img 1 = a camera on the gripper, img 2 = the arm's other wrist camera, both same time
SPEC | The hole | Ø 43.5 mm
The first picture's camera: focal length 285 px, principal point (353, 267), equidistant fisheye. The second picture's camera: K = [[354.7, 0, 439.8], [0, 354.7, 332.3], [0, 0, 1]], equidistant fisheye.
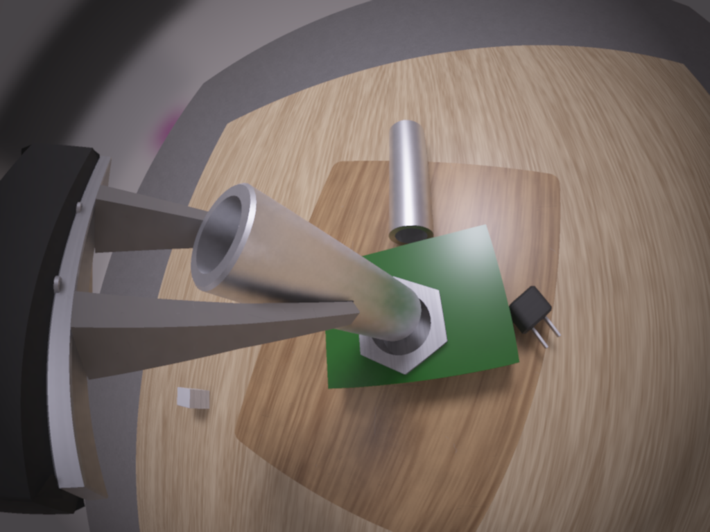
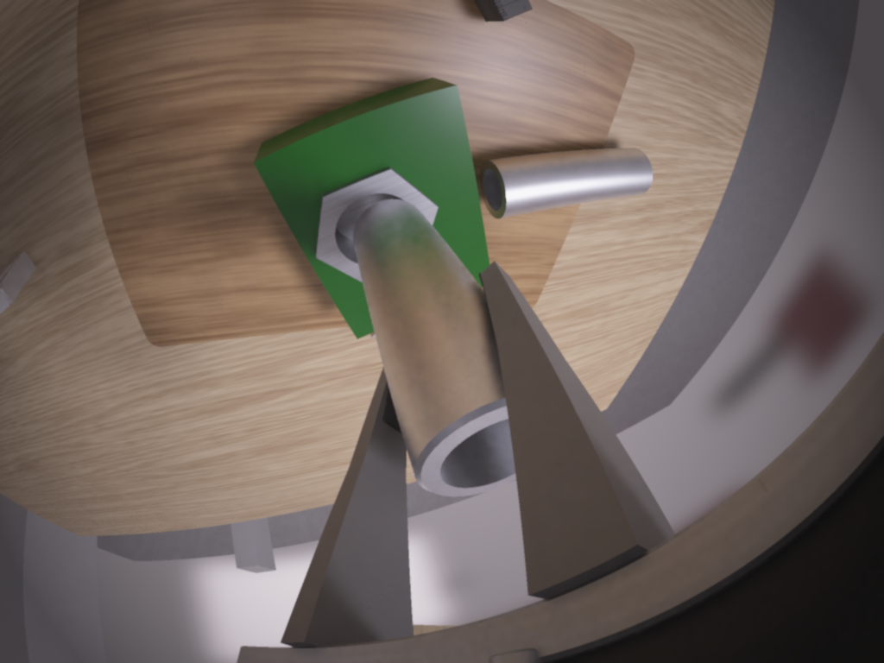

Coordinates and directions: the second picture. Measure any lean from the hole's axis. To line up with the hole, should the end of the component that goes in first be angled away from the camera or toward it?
toward

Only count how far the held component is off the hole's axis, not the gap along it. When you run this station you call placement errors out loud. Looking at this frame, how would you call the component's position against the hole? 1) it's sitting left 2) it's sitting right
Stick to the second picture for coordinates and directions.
2

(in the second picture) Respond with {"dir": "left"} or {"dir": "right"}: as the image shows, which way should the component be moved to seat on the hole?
{"dir": "left"}

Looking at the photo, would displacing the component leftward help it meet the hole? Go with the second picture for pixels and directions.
Yes
